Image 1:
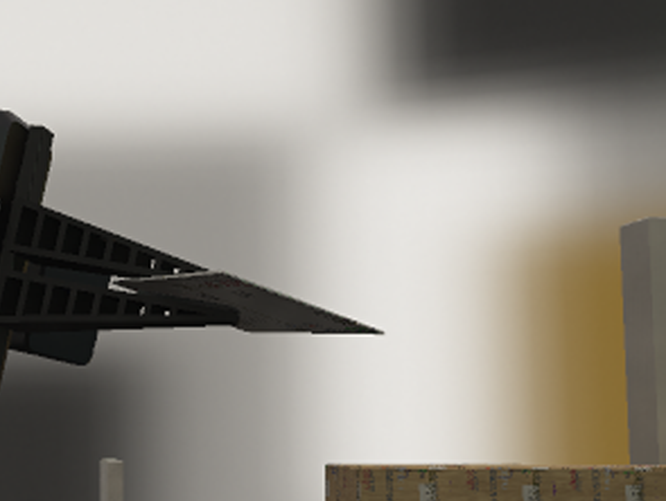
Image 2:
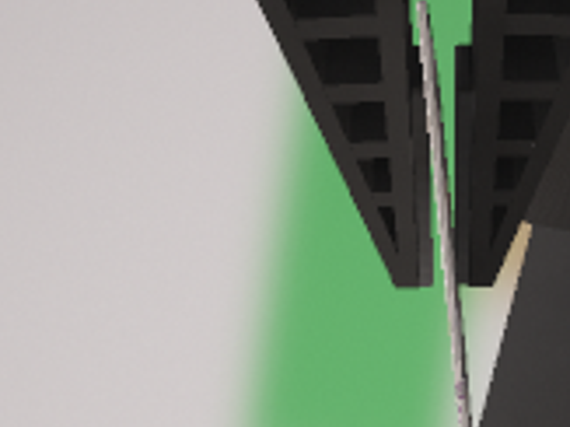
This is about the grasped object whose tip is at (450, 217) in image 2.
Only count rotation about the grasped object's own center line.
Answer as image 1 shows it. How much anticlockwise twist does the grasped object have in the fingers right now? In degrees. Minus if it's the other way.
-5

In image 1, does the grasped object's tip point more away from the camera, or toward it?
toward

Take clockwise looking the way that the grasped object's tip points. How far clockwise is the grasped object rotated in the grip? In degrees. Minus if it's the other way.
-5

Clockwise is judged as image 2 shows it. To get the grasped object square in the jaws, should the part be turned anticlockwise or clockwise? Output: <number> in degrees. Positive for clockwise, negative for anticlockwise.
5

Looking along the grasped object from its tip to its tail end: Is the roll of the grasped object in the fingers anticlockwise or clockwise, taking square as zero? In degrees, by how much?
5° clockwise
